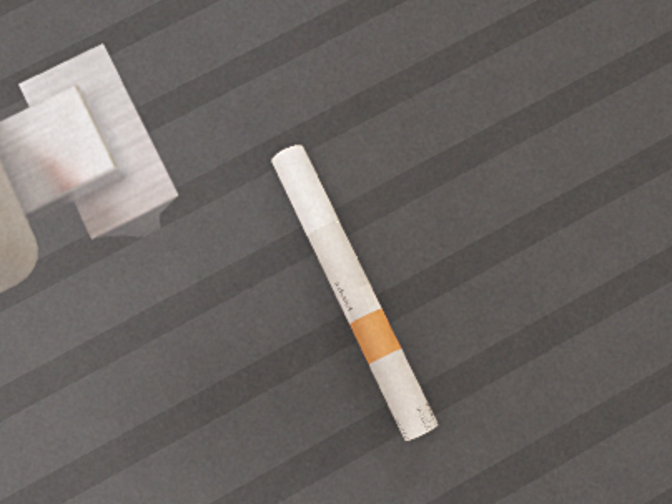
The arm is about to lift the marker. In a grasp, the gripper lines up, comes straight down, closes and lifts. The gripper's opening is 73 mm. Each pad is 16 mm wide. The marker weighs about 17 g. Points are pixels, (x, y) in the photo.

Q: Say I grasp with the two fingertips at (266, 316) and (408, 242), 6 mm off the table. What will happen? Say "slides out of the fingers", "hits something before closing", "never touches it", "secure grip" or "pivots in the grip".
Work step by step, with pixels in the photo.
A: Way in: clear.
The fingers overlap it by 10 mm from their tips.
Width at the pads: 15 mm
Once gripped, the pads press on it head-on.
Weight: about 17 g
Center of mass: (351, 287), 7 mm horizontally from the middle of where it's gripped
The pads can hold that.
Answer: secure grip
